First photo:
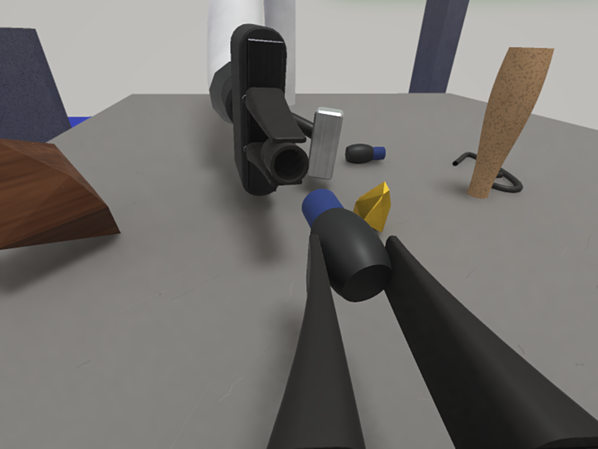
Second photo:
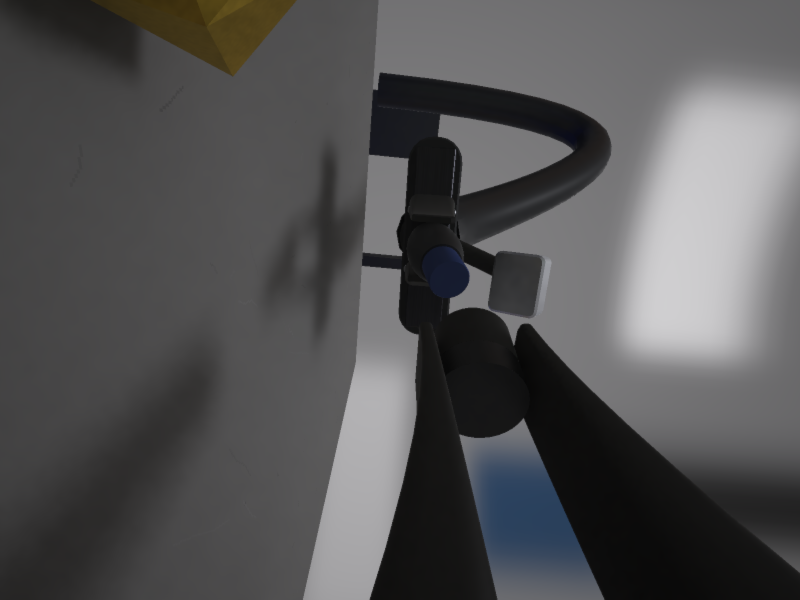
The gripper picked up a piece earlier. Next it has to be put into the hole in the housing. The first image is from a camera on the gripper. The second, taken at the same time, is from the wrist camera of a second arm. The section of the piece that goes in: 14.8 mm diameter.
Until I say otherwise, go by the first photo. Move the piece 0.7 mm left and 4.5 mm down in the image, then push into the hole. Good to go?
Not yet. That move goes the wrong way. Tilt the piece's tail end 11° up in the image, pivoting on its tip. Move the piece 0.7 mm left and 4.5 mm up in the image. Then slide it straight in.
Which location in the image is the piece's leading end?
(318, 203)
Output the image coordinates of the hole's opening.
(290, 165)
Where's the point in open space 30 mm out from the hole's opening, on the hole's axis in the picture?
(309, 186)
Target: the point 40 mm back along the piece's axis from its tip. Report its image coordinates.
(362, 276)
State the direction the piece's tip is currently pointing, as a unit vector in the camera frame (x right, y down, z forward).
[-0.30, -0.61, 0.73]
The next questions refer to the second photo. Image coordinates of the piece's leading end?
(449, 280)
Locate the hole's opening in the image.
(471, 341)
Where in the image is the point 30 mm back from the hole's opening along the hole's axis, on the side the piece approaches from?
(463, 293)
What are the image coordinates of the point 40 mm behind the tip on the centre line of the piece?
(429, 243)
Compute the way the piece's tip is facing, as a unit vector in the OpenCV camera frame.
[0.12, 0.45, -0.88]
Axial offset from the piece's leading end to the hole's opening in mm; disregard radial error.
38.3 mm
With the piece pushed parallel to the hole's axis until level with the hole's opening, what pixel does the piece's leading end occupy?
(454, 337)
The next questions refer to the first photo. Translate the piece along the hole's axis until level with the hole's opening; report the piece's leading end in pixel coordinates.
(291, 174)
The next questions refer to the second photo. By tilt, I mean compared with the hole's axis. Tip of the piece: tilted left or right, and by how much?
Right by 10°
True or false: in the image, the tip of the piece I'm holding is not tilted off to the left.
True
